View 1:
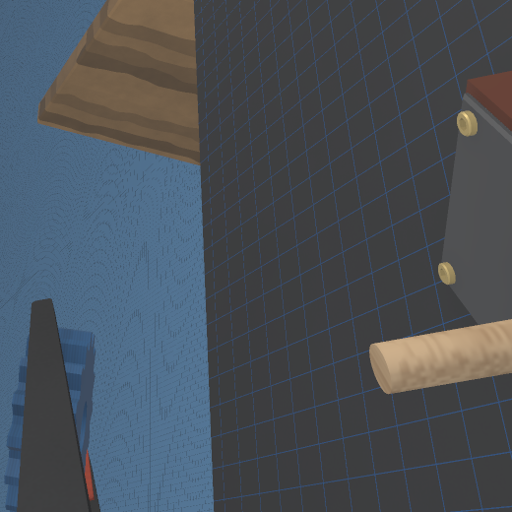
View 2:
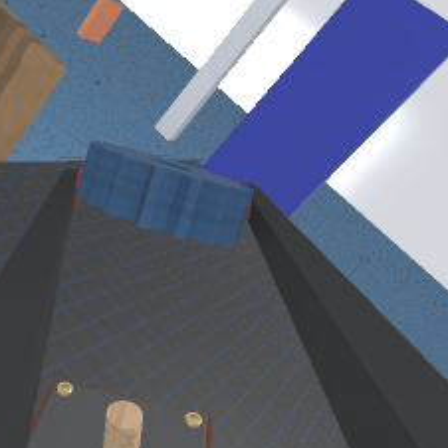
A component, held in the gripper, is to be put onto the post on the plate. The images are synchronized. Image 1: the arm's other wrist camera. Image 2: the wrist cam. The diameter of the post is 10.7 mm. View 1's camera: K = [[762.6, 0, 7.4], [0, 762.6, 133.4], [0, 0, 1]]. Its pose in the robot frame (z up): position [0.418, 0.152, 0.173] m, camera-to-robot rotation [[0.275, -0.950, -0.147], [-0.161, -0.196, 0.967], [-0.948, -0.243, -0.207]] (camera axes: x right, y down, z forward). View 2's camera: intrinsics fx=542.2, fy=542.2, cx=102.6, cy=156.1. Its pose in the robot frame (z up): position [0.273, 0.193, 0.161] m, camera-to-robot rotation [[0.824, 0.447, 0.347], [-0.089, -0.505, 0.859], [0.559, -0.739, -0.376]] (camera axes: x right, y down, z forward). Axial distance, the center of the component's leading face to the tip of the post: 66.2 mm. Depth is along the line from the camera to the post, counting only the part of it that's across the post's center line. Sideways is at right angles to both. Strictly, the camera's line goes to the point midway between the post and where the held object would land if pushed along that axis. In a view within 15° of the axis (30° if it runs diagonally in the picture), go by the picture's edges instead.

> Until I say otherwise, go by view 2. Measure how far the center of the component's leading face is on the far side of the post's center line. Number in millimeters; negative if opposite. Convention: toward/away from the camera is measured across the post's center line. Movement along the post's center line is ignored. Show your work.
View 2: leading end at (155,214), post at (124,414)
View 1: leading end at (83,427), post at (380,368)
Let g be the gap along the axis, d the offset away from view 2's camera, and s the offset to the right in view 2
s ≈ 2.3 mm
In view 2 it looks 45.1 mm out along the axis: 0.72 g + 0.69 d - 0.01 s = 45.1
In view 1 it looks 1.3 mm across the axis (down is positive): -0.74 d - 0.67 s = 1.3
Solving: g = 66.4 mm, d = -3.8 mm
Final answer: -3.8
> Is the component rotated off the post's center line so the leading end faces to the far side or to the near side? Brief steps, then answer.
If it were straight, the component would be seen about 66° from end-on
It's seen about 81° from end-on
Its tail end leans 81 - 66 = 15° to the far side, so its leading end points to the near side
Final answer: near side
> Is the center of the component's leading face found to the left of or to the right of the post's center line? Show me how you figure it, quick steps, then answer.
Leading end at (155,214), post at (124,414)
Gap along the axis ≈ 66.2 mm
Pushed straight on, it lands at (131,425)
Its miss has a component of 7.9 px right
Scale that way ≈ 3.48 px/mm
Offset = 7.9 / 3.48 = 2.3 mm
Final answer: right
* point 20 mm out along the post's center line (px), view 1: (288,384)
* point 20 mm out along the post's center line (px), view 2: (130,358)
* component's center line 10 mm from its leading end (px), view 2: (167,176)
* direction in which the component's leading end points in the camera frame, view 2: [-0.28, 0.96, 0.09]
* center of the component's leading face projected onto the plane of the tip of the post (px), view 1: (388,374)
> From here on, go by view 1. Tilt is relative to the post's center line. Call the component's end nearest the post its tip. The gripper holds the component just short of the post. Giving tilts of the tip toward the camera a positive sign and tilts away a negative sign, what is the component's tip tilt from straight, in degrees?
+2°
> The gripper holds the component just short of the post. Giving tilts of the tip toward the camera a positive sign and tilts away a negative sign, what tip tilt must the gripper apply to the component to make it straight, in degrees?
-2°
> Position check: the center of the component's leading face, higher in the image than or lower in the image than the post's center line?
lower
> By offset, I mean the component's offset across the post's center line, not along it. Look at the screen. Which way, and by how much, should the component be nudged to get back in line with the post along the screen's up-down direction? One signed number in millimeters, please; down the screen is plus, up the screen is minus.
-1.3 mm
